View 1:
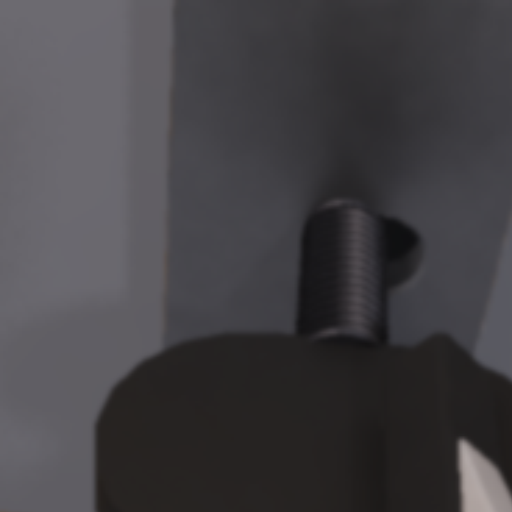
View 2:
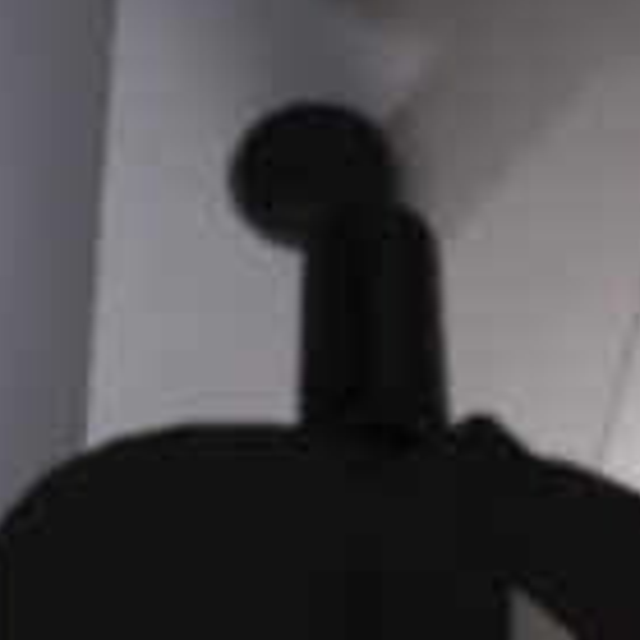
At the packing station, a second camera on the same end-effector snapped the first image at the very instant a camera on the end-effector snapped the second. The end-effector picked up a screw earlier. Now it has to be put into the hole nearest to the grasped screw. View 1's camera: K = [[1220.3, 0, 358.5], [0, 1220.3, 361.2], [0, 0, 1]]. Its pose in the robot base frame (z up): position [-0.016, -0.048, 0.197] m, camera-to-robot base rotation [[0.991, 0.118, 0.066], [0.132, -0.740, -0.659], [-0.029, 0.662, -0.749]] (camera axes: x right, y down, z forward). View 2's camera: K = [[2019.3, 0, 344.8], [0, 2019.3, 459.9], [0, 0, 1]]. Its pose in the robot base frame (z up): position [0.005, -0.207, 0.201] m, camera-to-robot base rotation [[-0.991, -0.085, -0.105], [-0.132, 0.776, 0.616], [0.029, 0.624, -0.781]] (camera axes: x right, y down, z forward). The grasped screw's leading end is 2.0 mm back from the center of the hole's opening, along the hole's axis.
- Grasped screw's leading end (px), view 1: (343, 232)
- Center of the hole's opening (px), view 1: (376, 257)
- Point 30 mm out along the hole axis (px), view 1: (371, 433)
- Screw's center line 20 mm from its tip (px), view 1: (341, 341)
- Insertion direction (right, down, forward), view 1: [0.03, -0.66, 0.75]
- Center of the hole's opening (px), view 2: (314, 179)
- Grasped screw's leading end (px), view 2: (370, 252)
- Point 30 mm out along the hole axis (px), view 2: (323, 445)
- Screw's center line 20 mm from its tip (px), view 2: (373, 432)
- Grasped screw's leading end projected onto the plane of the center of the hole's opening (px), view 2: (369, 237)
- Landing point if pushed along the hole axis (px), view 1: (344, 223)

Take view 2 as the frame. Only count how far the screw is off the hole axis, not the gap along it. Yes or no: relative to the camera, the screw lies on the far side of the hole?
Yes

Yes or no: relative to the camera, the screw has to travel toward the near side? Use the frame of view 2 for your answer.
Yes

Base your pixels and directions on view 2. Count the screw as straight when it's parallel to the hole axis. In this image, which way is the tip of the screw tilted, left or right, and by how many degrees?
Right, 2 degrees

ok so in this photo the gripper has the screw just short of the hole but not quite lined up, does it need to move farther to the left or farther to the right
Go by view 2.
farther to the left

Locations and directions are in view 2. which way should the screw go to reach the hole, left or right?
left
